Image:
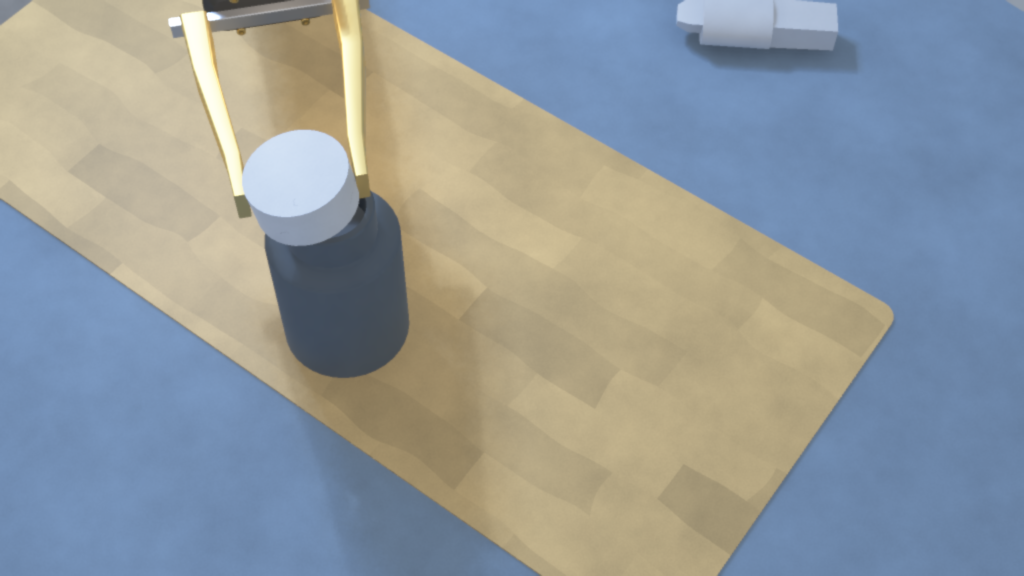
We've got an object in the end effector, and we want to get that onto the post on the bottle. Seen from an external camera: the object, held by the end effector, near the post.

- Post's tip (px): x=327, y=206
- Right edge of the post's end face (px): x=372, y=199
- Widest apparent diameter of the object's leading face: 106 px
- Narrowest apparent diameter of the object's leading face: 82 px
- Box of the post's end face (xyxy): [282, 170, 373, 243]
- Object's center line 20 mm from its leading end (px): x=297, y=177
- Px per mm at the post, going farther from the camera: 1.6
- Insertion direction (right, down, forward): [-0.01, 0.55, 0.84]
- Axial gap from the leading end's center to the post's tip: 12.7 mm
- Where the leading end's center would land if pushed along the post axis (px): x=310, y=218
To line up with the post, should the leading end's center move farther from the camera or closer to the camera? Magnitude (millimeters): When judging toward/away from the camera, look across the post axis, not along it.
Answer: Farther, 5.2 mm
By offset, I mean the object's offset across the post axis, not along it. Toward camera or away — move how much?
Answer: 5.2 mm away from the camera.
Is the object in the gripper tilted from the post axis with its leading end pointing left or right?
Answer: Right
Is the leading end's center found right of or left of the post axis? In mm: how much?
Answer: Left, 9.2 mm
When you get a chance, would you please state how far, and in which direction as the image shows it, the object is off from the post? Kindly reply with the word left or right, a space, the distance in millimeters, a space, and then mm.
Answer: left 9.2 mm
